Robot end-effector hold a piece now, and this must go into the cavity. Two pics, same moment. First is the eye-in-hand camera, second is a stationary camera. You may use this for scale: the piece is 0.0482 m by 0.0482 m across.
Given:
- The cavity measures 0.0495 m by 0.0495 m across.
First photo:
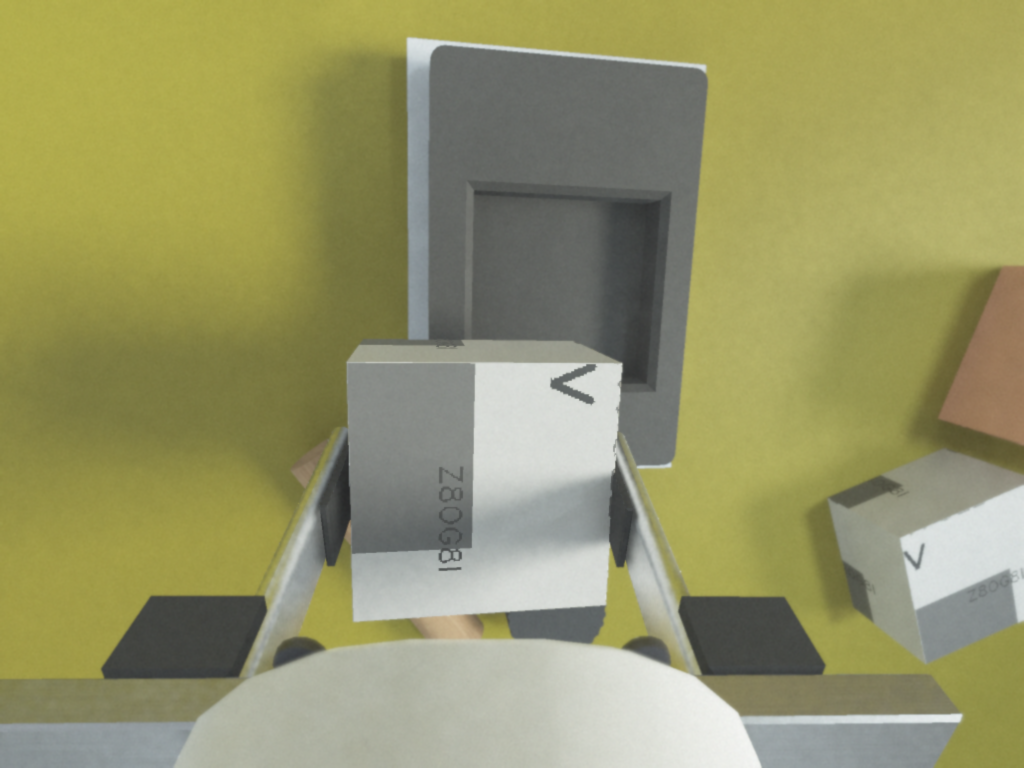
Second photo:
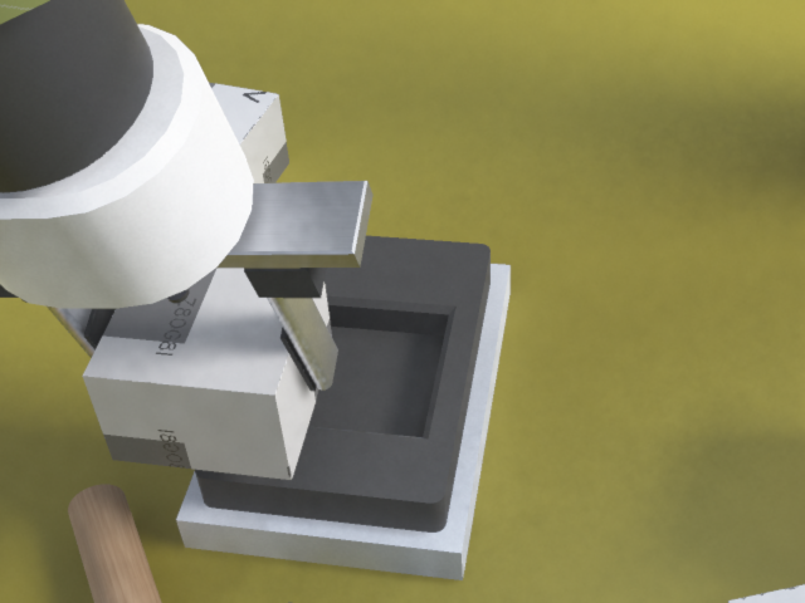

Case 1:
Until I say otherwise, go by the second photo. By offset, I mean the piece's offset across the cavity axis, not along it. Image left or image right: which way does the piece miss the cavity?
Image left

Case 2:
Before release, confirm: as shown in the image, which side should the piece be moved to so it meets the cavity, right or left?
Right

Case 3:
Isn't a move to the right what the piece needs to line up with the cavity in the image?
Yes

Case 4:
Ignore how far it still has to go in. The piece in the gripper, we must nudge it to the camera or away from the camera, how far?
Away from the camera, 22.4 mm.

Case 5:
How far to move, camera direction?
22.4 mm away from the camera.

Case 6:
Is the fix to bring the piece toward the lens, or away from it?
Away from the lens, 22.4 mm.
